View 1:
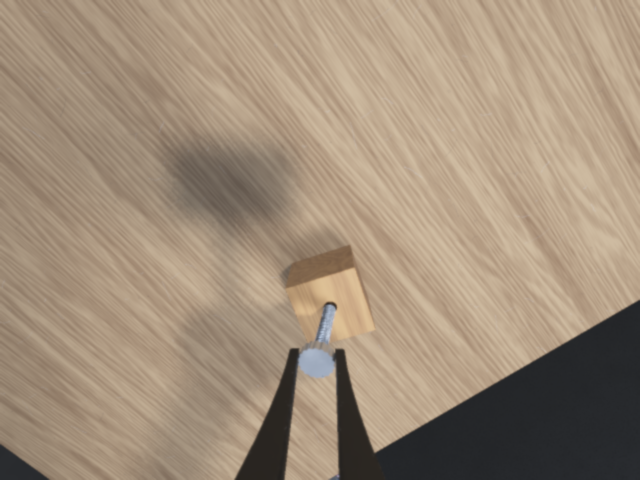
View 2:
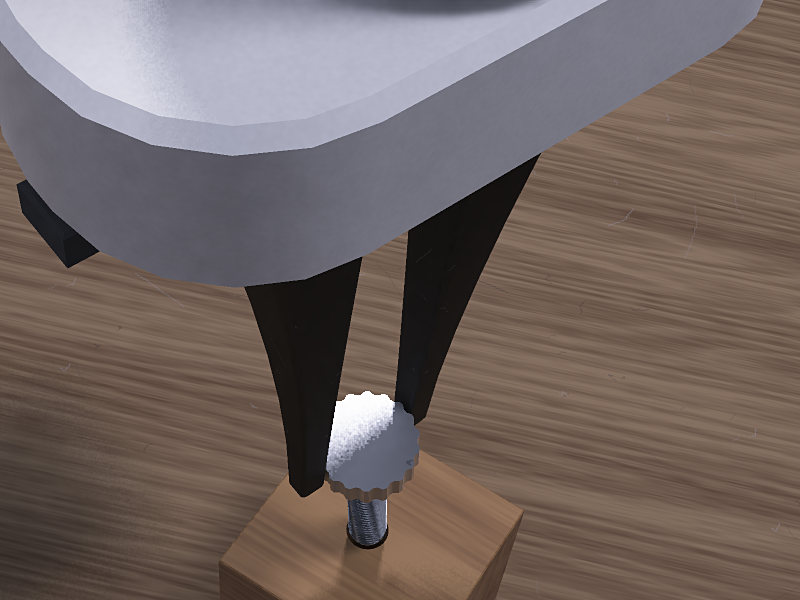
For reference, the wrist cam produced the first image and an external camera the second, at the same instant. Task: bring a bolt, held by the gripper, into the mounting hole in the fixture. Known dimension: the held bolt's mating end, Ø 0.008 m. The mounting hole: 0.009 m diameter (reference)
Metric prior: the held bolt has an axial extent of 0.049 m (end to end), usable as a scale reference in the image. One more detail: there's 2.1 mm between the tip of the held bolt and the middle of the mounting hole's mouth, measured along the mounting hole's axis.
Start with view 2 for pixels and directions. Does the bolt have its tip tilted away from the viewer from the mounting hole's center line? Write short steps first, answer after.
Tip at (367, 528)
30 mm back along its center line: (367, 478)
If it were straight, that would be at (377, 457)
The difference has a component of 21.1 px toward the viewer
At about 4.58 px/mm, that's 21.1 / 4.58 = 4.6 mm
Its rear end leans asin(4.6 / 30) = 9° that way, so its tip points away from the viewer
Final answer: Yes
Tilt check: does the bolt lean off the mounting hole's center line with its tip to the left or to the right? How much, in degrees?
3° right
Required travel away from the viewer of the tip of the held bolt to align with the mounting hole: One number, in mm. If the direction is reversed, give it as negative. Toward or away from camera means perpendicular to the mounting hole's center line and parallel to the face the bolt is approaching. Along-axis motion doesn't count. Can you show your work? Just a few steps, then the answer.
View 2: tip at (367, 528), mounting hole at (367, 529)
View 1: tip at (329, 309), mounting hole at (330, 307)
Let g be the gap along the axis, d the offset away from view 2's camera, and s the offset to the right in view 2
s ≈ 0.0 mm
In view 2 it looks 0.4 mm out along the axis: 0.45 g + 0.89 d = 0.4
In view 1 it looks 1.4 mm out along the axis: 0.49 g - 0.6 d + 0.63 s = 1.4
Solving: g = 2.1 mm, d = -0.6 mm
Final answer: 0.6
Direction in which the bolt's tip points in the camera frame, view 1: [0.17, -0.37, 0.91]
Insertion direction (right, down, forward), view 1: [0.02, -0.31, 0.95]
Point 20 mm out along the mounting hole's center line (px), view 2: (373, 484)
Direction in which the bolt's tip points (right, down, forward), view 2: [-0.02, 0.46, 0.89]
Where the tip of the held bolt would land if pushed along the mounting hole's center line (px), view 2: (366, 532)
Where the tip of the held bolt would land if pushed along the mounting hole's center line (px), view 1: (329, 308)
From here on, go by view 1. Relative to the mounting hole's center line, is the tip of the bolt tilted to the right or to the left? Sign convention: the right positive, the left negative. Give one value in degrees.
8
